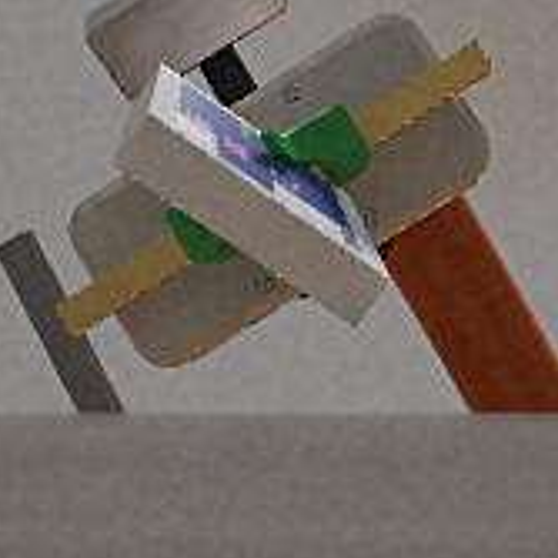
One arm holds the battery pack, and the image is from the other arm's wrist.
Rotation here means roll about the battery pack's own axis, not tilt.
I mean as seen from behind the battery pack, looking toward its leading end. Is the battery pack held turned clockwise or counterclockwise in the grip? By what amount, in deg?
21° clockwise

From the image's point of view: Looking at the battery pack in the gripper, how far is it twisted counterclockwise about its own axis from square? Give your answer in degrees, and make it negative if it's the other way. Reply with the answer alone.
21

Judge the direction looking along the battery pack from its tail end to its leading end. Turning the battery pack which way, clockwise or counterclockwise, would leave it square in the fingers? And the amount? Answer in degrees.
21° counterclockwise

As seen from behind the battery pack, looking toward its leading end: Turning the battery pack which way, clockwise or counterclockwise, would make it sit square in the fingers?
Counterclockwise
